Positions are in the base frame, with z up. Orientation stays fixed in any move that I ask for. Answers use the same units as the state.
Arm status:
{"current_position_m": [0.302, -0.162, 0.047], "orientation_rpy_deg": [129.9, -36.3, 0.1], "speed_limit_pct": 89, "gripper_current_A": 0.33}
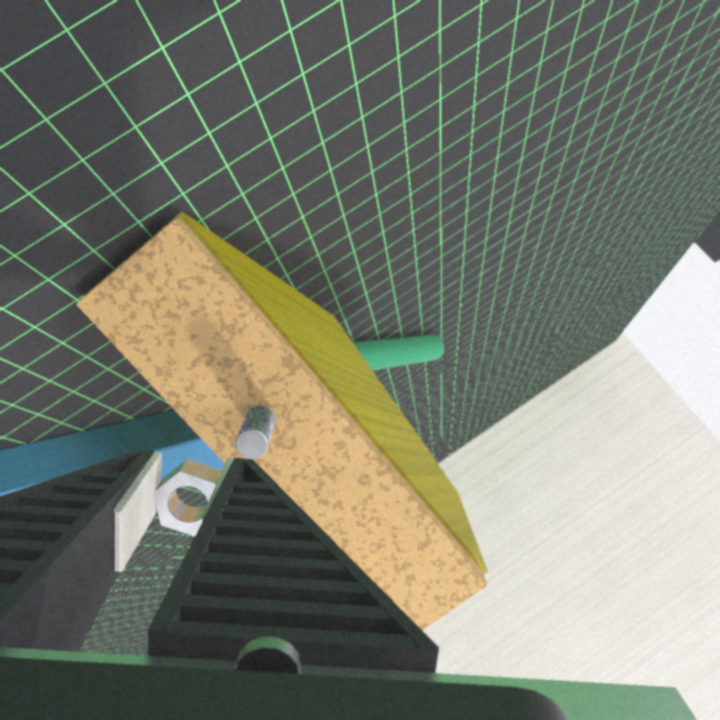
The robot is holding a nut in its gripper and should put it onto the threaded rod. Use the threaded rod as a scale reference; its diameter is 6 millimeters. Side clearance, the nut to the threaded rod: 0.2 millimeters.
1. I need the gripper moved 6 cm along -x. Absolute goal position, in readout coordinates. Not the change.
[0.242, -0.162, 0.047]
